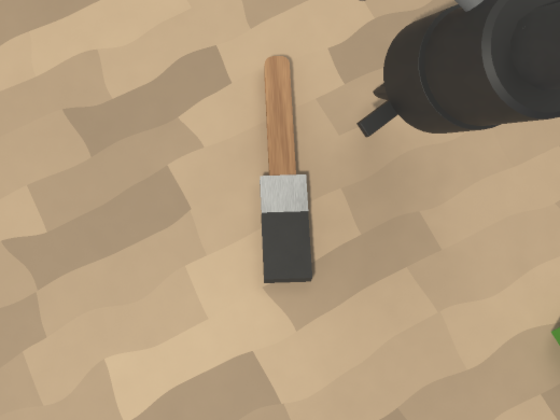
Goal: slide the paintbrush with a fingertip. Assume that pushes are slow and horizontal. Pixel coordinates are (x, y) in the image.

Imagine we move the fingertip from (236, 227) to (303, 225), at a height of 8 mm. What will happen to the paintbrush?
It slides, and turns counterclockwise by about 20° (seen from above).
